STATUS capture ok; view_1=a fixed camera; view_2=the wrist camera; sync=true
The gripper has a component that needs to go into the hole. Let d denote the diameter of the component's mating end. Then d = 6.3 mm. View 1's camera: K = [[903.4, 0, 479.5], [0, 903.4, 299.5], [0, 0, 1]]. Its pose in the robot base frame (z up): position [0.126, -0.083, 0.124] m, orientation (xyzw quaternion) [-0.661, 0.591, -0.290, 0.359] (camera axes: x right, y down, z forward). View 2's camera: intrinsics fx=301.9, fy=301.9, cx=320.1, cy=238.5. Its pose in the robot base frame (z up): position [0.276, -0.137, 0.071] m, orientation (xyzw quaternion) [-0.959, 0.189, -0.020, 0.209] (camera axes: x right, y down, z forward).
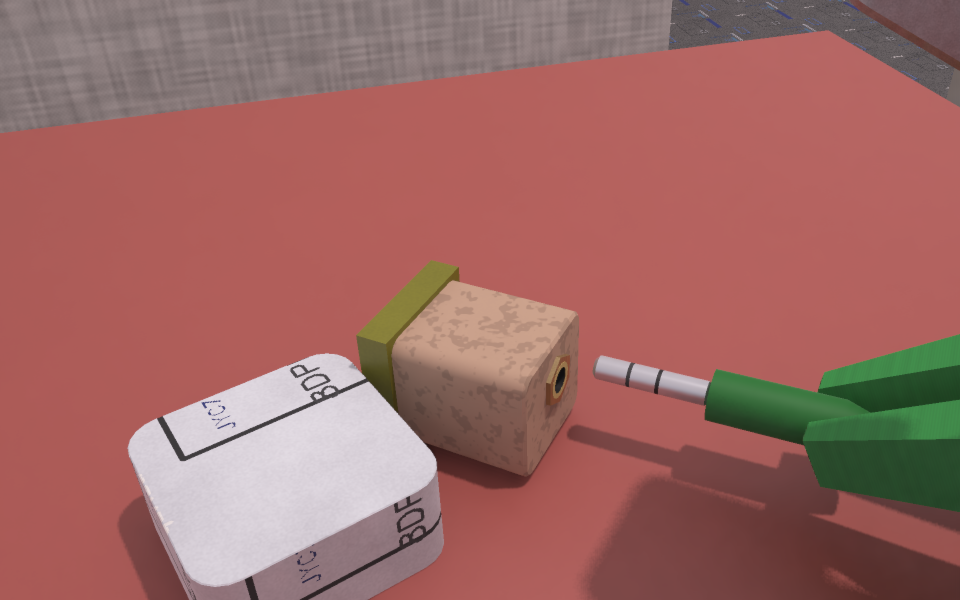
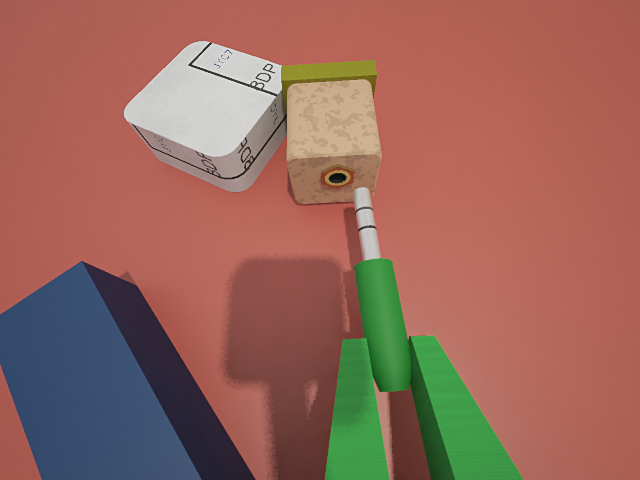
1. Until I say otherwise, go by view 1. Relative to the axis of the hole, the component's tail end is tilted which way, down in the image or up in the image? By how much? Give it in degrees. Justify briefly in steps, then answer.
Tip at [595, 366]
50 mm back along its center line: [794, 414]
If it were straight, that would be at [792, 420]
The difference has a component of 6.3 px up in the image
At about 4.18 px/mm, that's 6.3 / 4.18 = 1.5 mm
Its tail end leans asin(1.5 / 50) = 2° that way, so its tip points down in the image
=> up, 2°

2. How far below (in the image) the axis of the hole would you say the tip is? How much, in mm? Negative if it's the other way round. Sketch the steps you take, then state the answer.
Tip at [595, 366], hole at [560, 380]
Gap along the axis ≈ 6.4 mm
Pushed straight in, it lands at [572, 359]
Its miss has a component of 22.7 px up in the image
Scale that way ≈ 3.85 px/mm
Offset = 22.7 / 3.85 = 5.9 mm
=> -5.9

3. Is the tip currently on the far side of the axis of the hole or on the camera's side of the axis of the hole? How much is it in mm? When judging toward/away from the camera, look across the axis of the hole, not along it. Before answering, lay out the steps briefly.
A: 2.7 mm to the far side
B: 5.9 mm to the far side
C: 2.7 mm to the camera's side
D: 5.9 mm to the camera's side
View 1: tip at [595, 366], hole at [560, 380]
View 2: tip at [360, 190], hole at [337, 178]
Let g be the gap along the axis, d the offset away from view 1's camera, and s the offset downward in view 1
s ≈ -5.9 mm
In view 1 it looks 7.8 mm out along the axis: 0.96 g + 0.29 d = 7.8
In view 2 it looks 8.3 mm across the axis (right is positive): 0.71 d - 0.7 s = 8.3
Solving: g = 6.4 mm, d = 5.9 mm
=> B

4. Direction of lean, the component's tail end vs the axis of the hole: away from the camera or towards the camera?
away
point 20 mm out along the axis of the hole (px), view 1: [634, 401]
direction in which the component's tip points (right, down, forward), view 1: [-0.91, -0.21, 0.36]
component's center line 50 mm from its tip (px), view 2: [383, 326]
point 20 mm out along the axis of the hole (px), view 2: [341, 224]
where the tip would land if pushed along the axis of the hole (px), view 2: [359, 176]
